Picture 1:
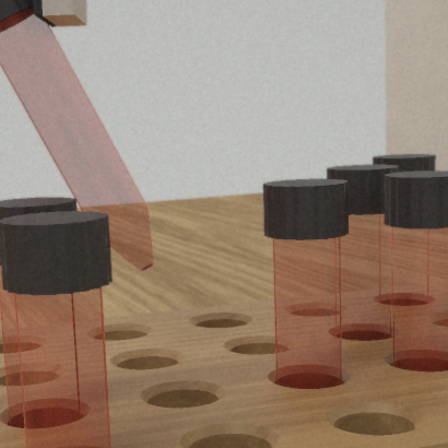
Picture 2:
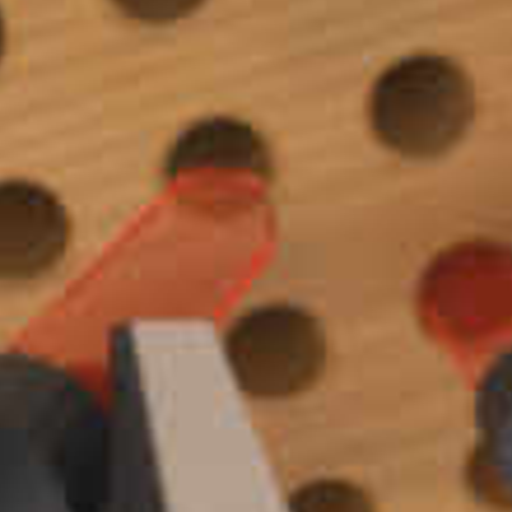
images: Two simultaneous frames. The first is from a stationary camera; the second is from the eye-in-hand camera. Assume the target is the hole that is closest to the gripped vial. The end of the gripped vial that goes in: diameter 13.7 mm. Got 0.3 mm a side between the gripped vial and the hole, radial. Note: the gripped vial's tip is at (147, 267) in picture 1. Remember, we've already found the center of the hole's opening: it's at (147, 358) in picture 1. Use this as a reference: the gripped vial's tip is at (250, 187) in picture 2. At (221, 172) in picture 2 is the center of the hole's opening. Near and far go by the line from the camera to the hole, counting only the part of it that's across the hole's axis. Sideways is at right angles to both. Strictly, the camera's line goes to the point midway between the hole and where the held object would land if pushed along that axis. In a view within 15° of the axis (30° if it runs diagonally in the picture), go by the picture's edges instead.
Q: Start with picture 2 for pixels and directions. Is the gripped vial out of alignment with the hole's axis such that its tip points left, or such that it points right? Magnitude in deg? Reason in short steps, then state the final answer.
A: Tip at (250, 187)
50 mm back along its center line: (84, 376)
If it were straight, that would be at (330, 380)
The difference has a component of 229.6 px left
At about 11.15 px/mm, that's 229.6 / 11.15 = 20.6 mm
Its rear end leans asin(20.6 / 50) = 24° that way, so its tip points right
=> right, 24°
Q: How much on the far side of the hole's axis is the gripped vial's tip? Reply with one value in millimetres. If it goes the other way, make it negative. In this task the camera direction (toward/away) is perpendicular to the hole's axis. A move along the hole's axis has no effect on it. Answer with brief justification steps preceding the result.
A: Picture 2: tip at (250, 187), hole at (221, 172)
Picture 1: tip at (147, 267), hole at (147, 358)
Let g be the gap along the axis, d the offset away from picture 2's camera, and s the offset to the right in picture 2
s ≈ 2.7 mm
In picture 2 it looks 2.8 mm out along the axis: 0.36 g + 0.93 d - 0.02 s = 2.8
In picture 1 it looks 21.1 mm out along the axis: 0.96 g - 0.26 d + 0.09 s = 21.1
Solving: g = 20.4 mm, d = -4.8 mm
=> -4.8
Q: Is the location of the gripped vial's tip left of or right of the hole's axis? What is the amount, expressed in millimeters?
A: right, 2.7 mm
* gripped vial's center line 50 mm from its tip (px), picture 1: (39, 72)
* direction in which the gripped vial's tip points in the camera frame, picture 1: [0.47, 0.86, 0.18]
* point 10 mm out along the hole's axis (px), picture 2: (231, 199)
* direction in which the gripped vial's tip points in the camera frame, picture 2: [0.36, -0.29, 0.89]
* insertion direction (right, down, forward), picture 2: [-0.08, -0.29, 0.95]
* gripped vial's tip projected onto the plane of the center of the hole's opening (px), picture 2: (227, 133)
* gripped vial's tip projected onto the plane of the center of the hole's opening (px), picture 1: (151, 352)
